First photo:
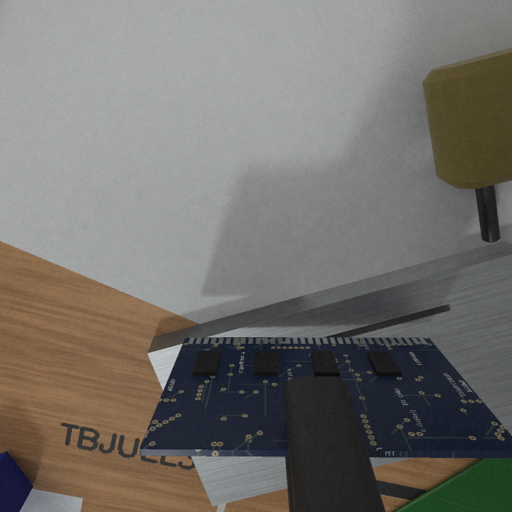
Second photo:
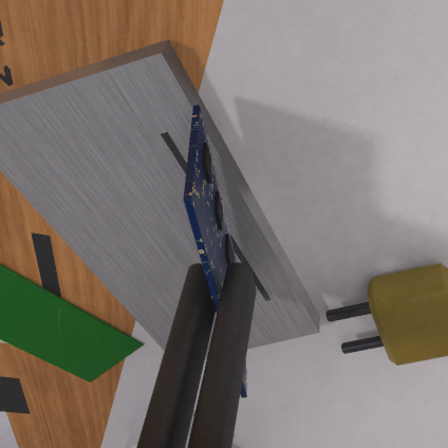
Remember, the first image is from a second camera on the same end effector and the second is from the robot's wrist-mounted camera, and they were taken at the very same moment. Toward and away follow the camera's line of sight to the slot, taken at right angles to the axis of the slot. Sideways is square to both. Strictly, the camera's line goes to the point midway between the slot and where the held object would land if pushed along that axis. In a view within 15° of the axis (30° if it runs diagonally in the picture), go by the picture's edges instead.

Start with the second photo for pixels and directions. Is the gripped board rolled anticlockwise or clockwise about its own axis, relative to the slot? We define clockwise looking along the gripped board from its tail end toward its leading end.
Clockwise

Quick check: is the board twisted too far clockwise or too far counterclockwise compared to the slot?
clockwise

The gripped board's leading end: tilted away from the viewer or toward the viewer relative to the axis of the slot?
Away

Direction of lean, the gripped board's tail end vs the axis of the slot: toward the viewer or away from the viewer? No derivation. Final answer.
Toward

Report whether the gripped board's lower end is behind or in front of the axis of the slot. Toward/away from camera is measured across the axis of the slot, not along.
In front

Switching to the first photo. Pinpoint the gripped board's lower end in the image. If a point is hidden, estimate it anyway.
[306, 339]

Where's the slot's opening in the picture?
[333, 338]

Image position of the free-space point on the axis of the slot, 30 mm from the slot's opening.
[358, 418]

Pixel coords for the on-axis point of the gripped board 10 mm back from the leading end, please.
[310, 358]

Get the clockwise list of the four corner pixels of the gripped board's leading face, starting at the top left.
[190, 337], [424, 337], [423, 342], [190, 342]

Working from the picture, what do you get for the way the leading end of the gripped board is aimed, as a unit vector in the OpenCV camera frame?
[0.02, -0.13, 0.99]

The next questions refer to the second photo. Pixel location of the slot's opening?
[223, 228]

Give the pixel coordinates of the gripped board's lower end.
[222, 213]

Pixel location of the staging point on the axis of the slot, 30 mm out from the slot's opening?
[207, 296]

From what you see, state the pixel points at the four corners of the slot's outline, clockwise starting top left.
[161, 136], [168, 134], [270, 298], [264, 299]

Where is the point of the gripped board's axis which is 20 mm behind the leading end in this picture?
[221, 256]

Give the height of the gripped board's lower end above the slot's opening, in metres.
0.0037

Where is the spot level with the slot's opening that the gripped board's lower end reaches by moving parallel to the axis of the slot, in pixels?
[224, 206]

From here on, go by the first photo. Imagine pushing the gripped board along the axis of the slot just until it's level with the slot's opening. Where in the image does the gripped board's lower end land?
[304, 332]
